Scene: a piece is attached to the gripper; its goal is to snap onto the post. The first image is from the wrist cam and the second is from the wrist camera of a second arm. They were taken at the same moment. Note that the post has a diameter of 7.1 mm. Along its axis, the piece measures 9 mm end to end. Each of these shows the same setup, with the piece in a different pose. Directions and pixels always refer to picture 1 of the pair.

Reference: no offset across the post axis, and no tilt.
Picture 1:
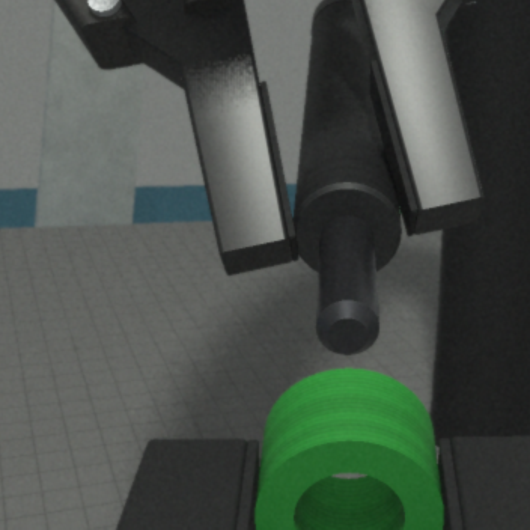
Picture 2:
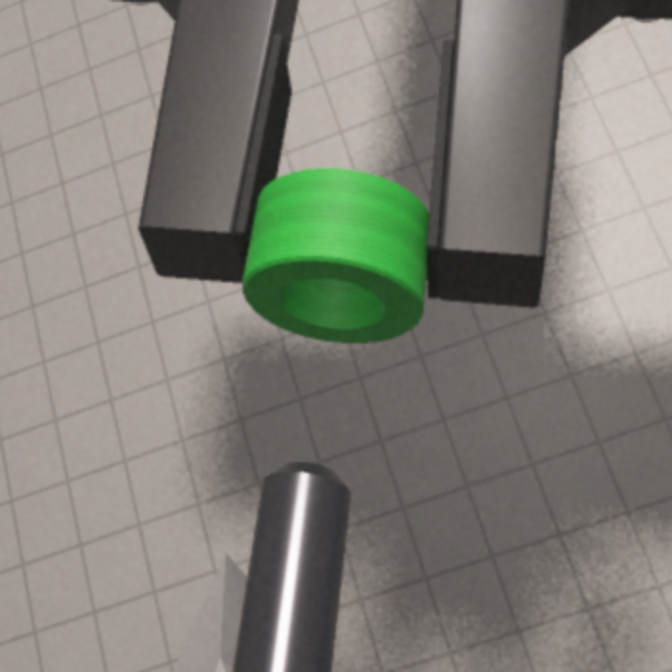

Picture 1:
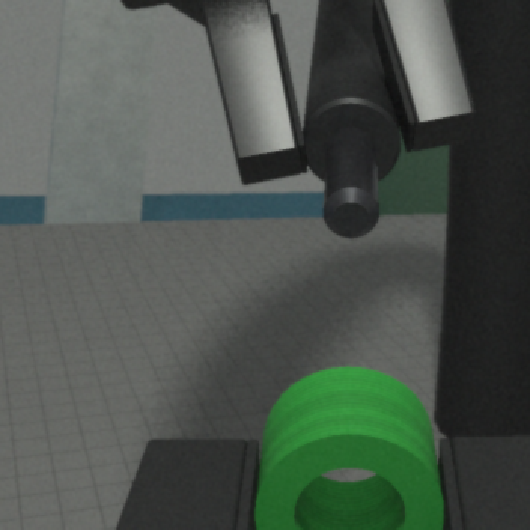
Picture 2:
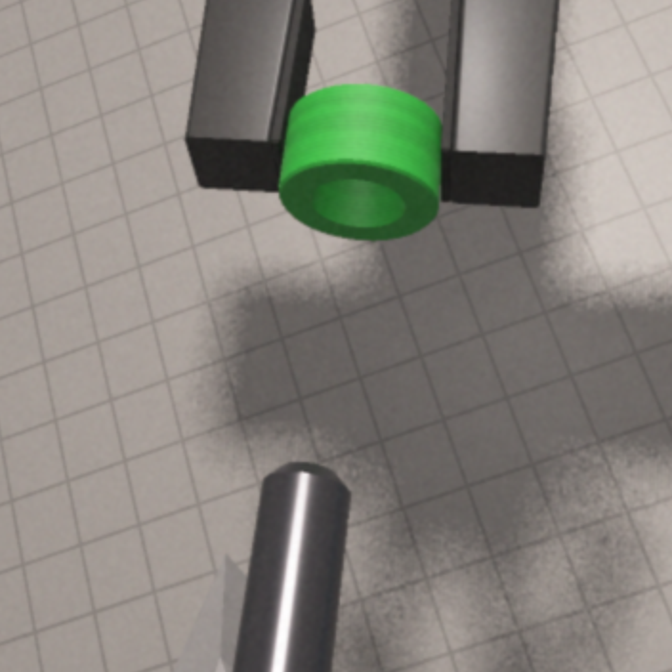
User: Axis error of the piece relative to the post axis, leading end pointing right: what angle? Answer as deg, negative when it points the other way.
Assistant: -1

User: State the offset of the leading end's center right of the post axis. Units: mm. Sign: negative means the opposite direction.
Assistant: -0.3

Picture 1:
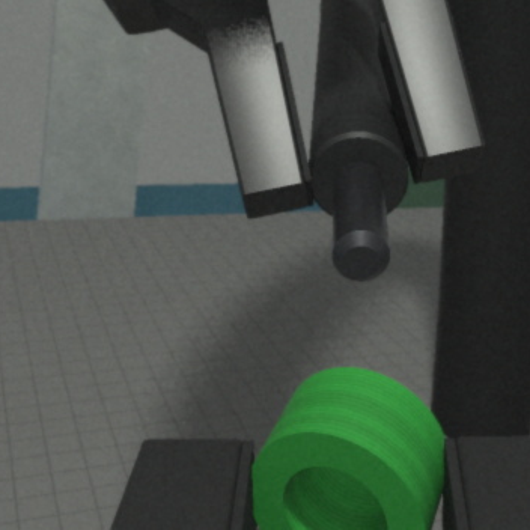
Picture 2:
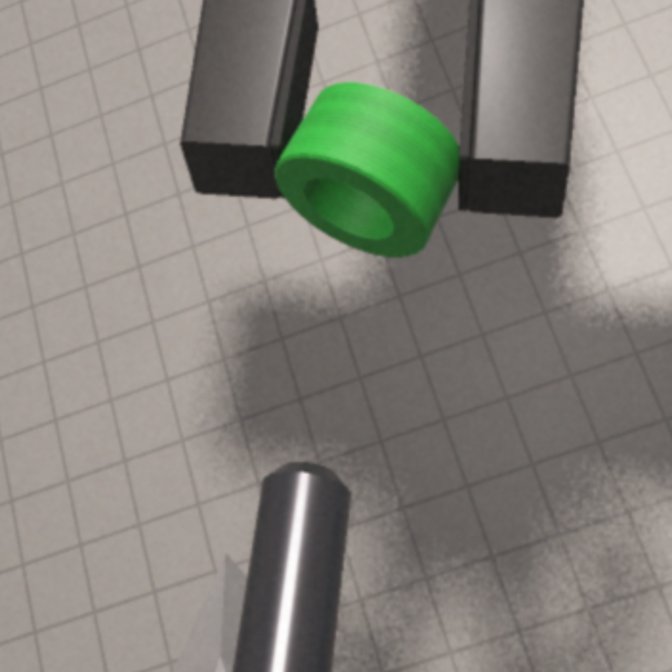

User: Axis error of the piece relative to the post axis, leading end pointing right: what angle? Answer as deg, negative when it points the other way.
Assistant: 19

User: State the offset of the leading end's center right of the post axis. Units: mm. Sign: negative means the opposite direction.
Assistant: -0.1

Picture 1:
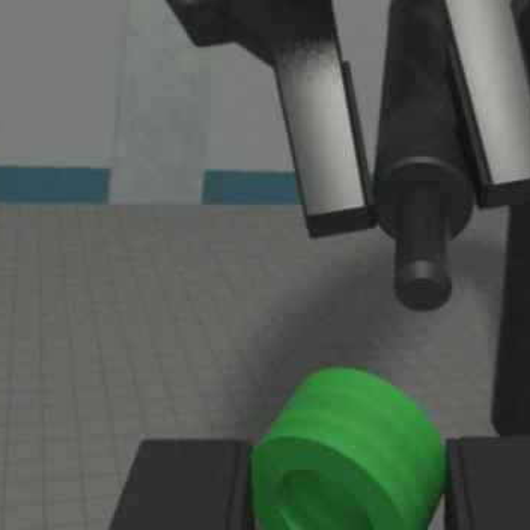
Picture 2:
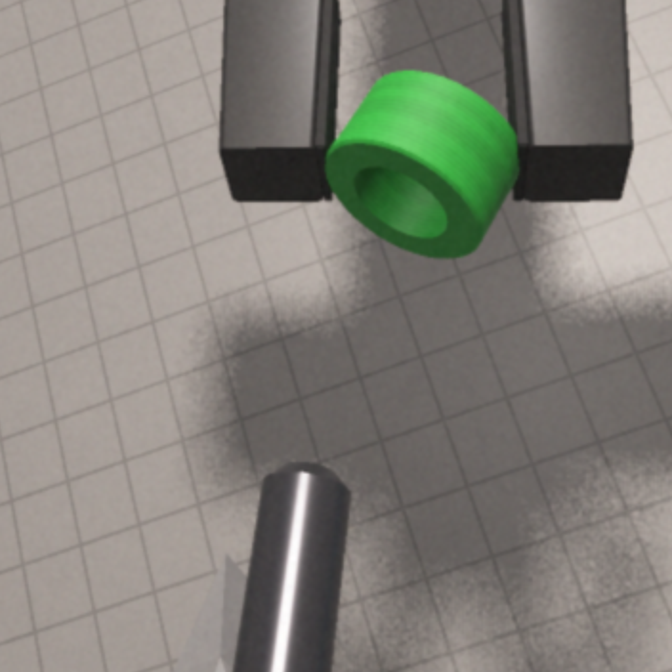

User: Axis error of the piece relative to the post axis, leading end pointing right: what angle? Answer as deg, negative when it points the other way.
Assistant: 22

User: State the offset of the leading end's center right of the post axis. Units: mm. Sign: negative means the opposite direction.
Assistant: -5.1

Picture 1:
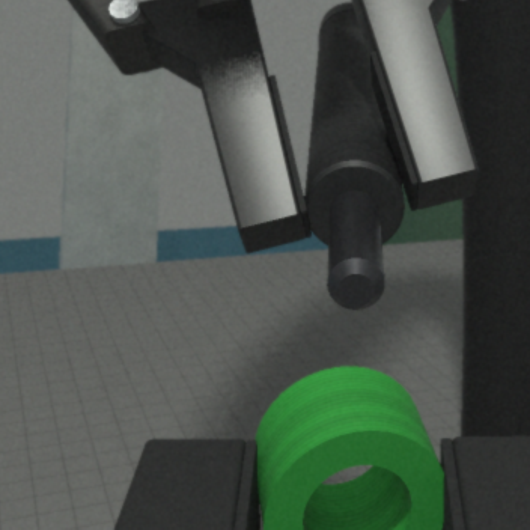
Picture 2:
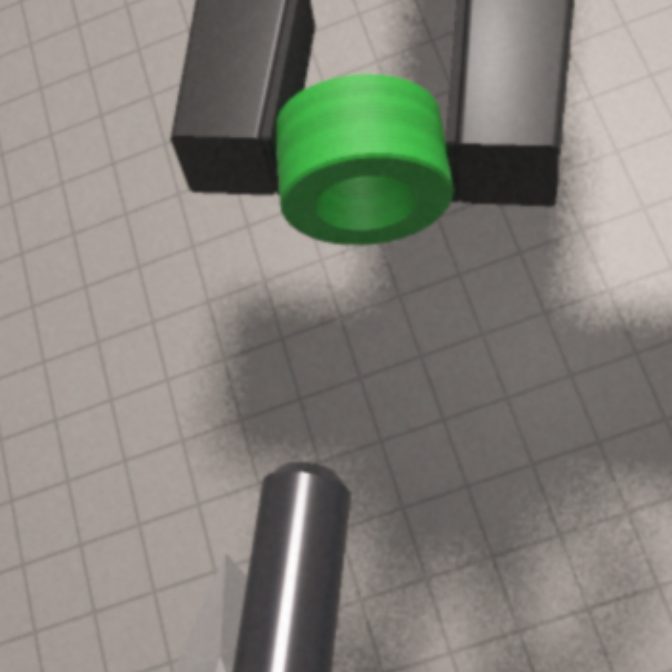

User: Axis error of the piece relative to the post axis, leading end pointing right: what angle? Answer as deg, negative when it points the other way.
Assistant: -11

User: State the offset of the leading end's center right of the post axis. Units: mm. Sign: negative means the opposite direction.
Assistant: -2.0
